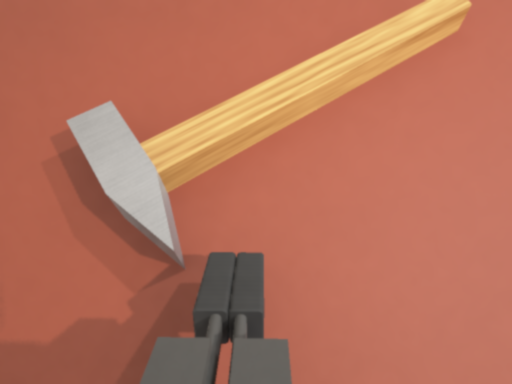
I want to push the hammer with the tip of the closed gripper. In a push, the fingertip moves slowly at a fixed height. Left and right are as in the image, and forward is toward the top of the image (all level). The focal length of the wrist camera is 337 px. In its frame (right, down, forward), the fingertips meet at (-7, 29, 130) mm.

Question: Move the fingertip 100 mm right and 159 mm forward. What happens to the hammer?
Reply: It slides, and turns counterclockwise by about 10° (seen from above).

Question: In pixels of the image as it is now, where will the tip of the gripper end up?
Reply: (403, 17)
